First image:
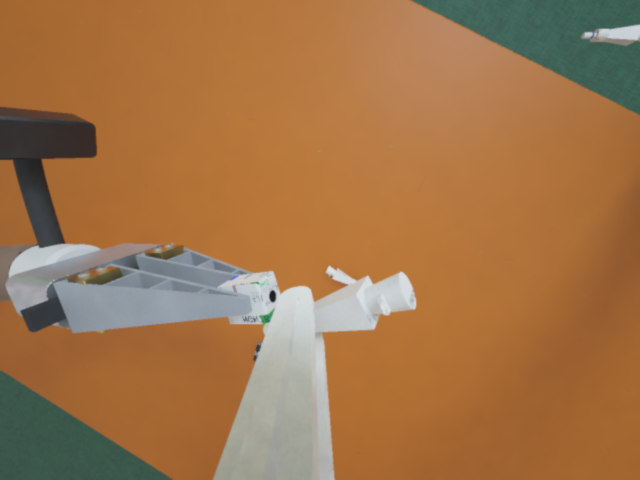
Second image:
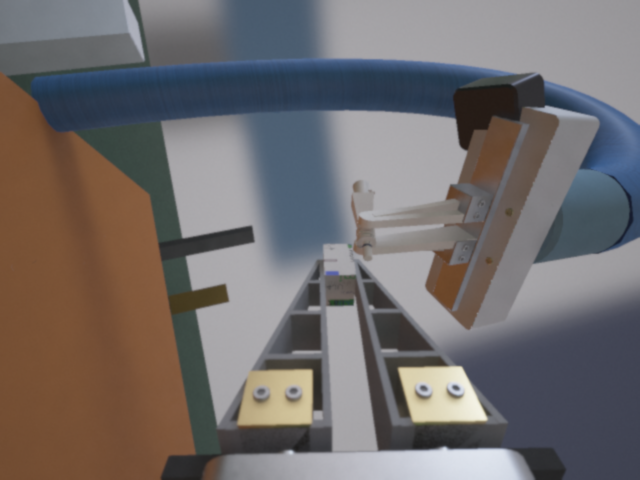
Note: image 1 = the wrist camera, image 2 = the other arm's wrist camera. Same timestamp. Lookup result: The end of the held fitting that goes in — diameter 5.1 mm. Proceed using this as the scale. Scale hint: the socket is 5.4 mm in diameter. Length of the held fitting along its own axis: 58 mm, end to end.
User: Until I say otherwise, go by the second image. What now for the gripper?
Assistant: Tilt the held fitting's rear end 4 deg left and 14 deg away from the camera, pivoting on its tip. Move the held fitting 16.1 mm left and 8.6 mm toward the camera. Then guide it straight in.
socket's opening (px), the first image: (272, 296)
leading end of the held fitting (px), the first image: (267, 330)
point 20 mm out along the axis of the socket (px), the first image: (310, 293)
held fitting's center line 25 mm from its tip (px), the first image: (317, 315)
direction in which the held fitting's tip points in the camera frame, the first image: [-0.79, 0.36, 0.50]
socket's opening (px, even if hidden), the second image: (336, 258)
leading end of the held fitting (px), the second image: (368, 258)
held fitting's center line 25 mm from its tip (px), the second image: (364, 224)
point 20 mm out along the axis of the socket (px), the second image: (334, 235)
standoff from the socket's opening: 7.0 mm
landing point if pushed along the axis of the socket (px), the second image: (369, 267)
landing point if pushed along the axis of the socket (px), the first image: (254, 329)
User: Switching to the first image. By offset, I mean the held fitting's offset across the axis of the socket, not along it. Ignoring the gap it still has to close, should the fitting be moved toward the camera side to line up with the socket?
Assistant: No
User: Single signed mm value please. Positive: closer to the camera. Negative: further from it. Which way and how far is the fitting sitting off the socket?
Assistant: 12.2
